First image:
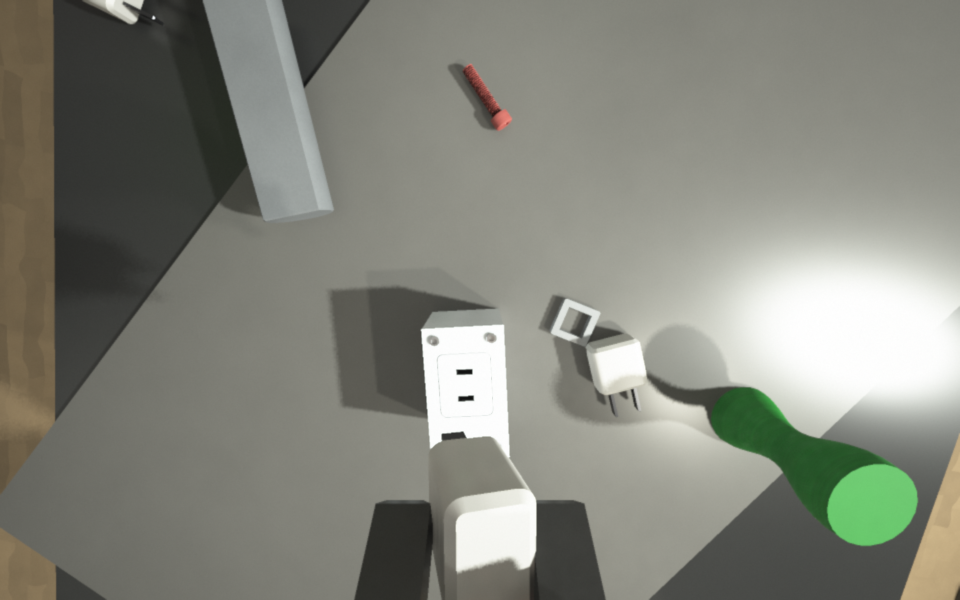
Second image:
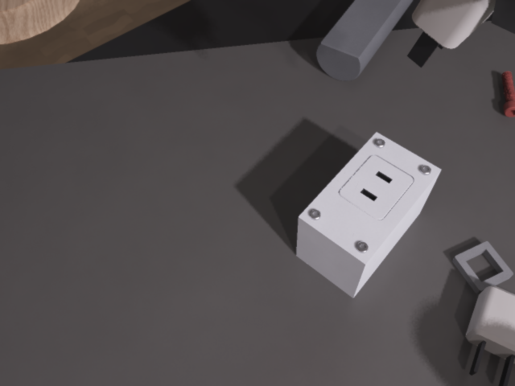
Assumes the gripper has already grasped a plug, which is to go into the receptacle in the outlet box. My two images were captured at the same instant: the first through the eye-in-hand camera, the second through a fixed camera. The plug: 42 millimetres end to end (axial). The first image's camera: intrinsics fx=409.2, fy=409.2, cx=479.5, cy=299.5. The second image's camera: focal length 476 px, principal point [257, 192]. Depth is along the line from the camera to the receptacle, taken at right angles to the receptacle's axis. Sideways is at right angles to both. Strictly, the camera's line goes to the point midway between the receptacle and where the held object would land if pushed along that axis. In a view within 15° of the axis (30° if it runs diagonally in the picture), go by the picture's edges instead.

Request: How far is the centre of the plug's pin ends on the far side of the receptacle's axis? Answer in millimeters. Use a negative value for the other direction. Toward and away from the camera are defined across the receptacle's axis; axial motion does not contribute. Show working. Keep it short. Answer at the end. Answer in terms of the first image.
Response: The first image: leading end at [452, 456], receptacle at [465, 385]
The second image: leading end at [425, 52], receptacle at [376, 185]
Let g be the gap along the axis, d the offset away from the first image's camera, and s the offset to the right in the first image
s ≈ -1.7 mm
In the first image it looks 19.2 mm out along the axis: 0.35 g + 0.94 d + 0.01 s = 19.2
In the second image it looks 48.6 mm out along the axis: 0.56 g - 0.72 d - 0.4 s = 48.6
Solving: g = 75.6 mm, d = -7.7 mm
Final answer: -7.7
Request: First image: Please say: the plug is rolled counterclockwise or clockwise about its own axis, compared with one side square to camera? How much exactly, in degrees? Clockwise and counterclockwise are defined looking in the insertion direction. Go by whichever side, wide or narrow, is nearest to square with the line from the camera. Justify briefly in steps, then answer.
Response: Across its leading end, its midline runs from [440, 457] to [463, 455]
Square to the camera, that would run from [441, 461] to [463, 451]
So it's rolled about 18° clockwise
Final answer: Clockwise, 18°
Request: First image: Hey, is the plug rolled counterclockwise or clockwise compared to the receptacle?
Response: Clockwise
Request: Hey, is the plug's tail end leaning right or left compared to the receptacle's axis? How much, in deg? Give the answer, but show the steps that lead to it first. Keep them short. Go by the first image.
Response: Leading end at [452, 456]
30 mm back along its center line: [478, 526]
If it were straight, that would be at [442, 535]
The difference has a component of 34.7 px right
At about 4.96 px/mm, that's 34.7 / 4.96 = 7.0 mm
Its tail end leans asin(7.0 / 30) = 13° that way, so its leading end points left
Final answer: Right, 13°
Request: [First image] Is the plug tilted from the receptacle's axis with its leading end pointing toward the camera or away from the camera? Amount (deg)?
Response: Away, 4°
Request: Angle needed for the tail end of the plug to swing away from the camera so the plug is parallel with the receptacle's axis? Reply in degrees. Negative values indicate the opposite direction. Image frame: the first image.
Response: 4
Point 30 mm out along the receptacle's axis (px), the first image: [462, 413]
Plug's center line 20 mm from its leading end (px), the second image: [456, 8]
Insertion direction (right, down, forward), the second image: [0.05, 0.53, 0.85]
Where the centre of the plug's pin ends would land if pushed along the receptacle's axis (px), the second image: [385, 174]
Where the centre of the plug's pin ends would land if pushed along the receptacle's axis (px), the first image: [463, 368]
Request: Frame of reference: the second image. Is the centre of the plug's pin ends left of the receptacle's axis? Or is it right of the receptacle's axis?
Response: Right
